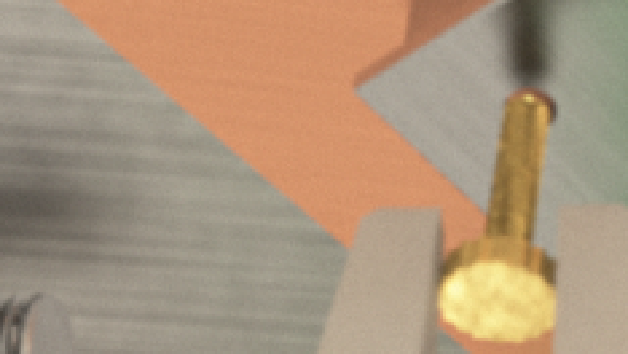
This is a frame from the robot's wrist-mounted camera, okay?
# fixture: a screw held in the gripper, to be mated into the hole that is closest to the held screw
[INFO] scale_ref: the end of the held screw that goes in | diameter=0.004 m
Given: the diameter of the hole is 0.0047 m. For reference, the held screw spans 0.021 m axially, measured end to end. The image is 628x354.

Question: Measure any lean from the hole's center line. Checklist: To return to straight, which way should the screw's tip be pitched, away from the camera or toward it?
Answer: The tip should be pitched 6° away from the camera.
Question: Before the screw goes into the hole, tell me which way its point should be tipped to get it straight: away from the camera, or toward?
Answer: Away
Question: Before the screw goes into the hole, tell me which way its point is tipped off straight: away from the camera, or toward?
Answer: Toward
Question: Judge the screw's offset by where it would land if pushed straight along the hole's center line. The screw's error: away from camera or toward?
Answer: Toward the camera.
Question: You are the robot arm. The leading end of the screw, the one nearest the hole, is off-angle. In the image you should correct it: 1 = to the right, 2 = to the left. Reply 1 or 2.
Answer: 2
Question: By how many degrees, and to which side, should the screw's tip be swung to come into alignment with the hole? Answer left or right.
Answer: 4 degrees, left
